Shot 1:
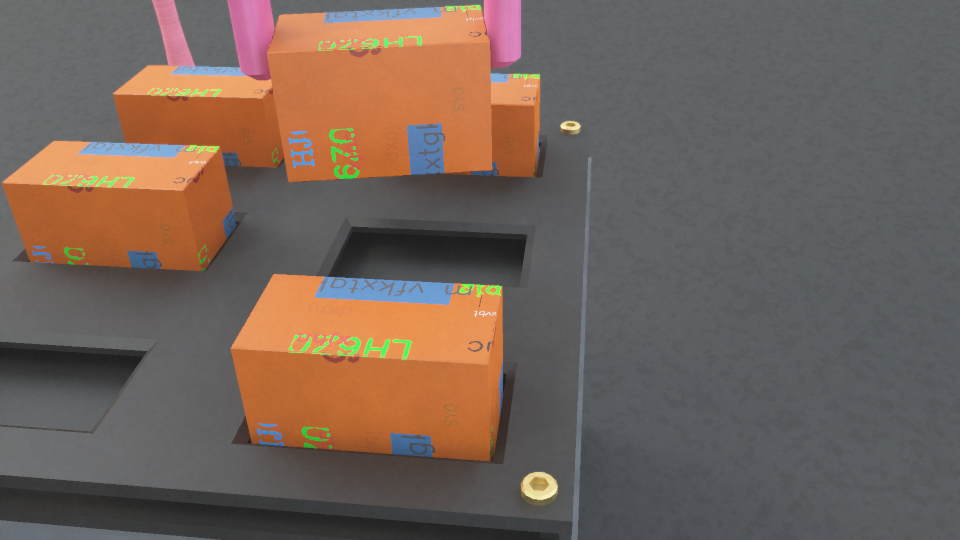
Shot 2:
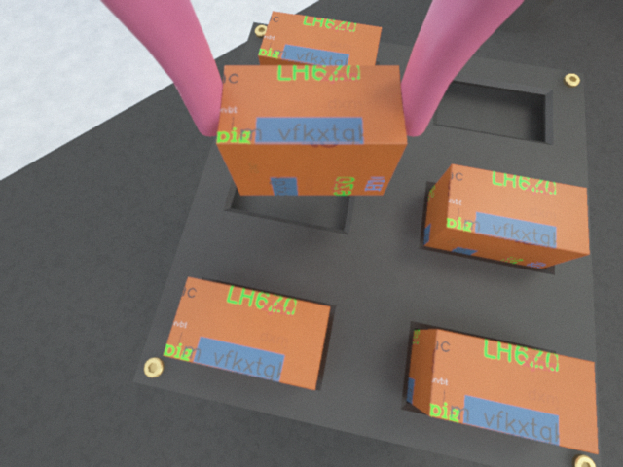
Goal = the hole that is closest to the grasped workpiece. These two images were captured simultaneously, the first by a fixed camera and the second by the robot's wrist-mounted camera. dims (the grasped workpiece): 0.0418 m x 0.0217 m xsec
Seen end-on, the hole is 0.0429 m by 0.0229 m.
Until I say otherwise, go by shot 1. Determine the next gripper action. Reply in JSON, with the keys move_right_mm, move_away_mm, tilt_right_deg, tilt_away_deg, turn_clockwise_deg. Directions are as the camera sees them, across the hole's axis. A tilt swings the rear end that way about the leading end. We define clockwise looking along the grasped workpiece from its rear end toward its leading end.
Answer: {"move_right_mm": 7.1, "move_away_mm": -1.9, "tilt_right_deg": 0, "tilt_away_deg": 1, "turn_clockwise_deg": 12}
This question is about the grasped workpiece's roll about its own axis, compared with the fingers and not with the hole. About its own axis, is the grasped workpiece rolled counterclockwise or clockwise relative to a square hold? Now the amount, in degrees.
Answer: 0.0°
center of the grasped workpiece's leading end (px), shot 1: (391, 152)
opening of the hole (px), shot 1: (430, 250)
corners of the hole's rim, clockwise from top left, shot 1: (351, 221), (527, 228), (519, 282), (326, 272)
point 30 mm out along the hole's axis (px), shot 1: (422, 129)
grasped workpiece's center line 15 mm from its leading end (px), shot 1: (385, 87)
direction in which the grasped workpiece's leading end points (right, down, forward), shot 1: [0.02, 0.82, 0.57]
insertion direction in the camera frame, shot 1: [0.02, 0.84, 0.55]
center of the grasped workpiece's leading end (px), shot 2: (311, 162)
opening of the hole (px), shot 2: (293, 189)
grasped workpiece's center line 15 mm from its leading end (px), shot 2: (311, 134)
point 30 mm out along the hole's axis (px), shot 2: (287, 147)
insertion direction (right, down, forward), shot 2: [0.00, 0.31, 0.95]
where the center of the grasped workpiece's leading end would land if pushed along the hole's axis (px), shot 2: (312, 193)
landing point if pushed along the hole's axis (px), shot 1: (399, 248)
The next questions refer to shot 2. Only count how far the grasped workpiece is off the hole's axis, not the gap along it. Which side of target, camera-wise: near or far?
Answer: Near.
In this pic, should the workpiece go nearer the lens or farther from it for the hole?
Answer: Farther
